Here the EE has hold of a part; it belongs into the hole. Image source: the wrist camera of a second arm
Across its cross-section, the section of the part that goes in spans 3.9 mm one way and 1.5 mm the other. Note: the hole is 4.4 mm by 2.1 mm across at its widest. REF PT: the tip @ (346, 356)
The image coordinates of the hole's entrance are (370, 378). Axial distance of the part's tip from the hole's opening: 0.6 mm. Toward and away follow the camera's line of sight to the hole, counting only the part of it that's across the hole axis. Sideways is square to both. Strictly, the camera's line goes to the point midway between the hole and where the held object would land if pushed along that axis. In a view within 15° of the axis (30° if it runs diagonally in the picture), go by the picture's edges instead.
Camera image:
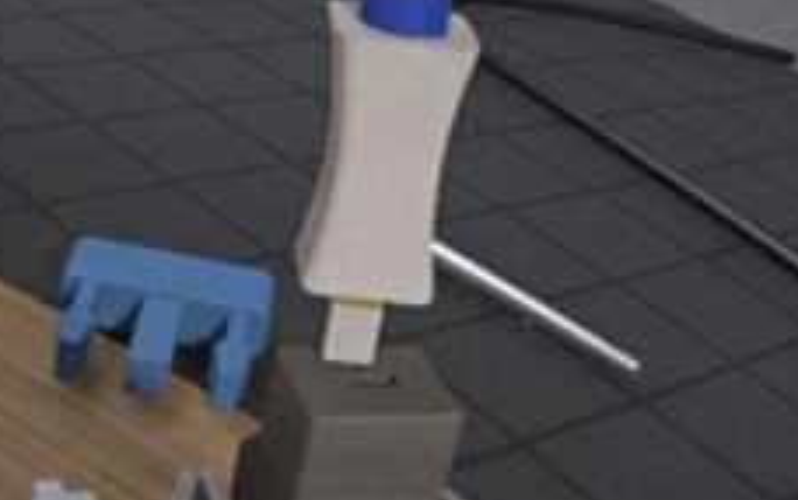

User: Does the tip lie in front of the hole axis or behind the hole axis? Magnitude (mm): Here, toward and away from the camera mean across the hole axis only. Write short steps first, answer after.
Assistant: Tip at (346, 356), hole at (370, 378)
Gap along the axis ≈ 0.6 mm
Pushed straight in, it lands at (344, 362)
Its miss has a component of 10.0 px away from the viewer
Scale that way ≈ 6.42 px/mm
Offset = 10.0 / 6.42 = 1.6 mm
Final answer: behind, 1.6 mm
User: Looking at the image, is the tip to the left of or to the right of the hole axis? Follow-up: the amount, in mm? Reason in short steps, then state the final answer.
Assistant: Tip at (346, 356), hole at (370, 378)
Gap along the axis ≈ 0.6 mm
Pushed straight in, it lands at (344, 362)
Its miss has a component of 28.6 px to the left
Scale that way ≈ 12.6 px/mm
Offset = 28.6 / 12.6 = 2.3 mm
Final answer: left, 2.3 mm
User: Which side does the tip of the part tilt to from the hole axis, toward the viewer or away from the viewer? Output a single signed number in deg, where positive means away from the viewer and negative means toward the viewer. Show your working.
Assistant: Tip at (346, 356)
20 mm back along its center line: (389, 120)
If it were straight, that would be at (393, 119)
The difference has a component of 2.1 px toward the viewer
At about 4.83 px/mm, that's 2.1 / 4.83 = 0.4 mm
Its back end leans asin(0.4 / 20) = 1° that way, so its tip points away from the viewer
Final answer: 1
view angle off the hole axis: 60 degrees
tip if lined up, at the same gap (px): (371, 372)
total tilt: 2 degrees
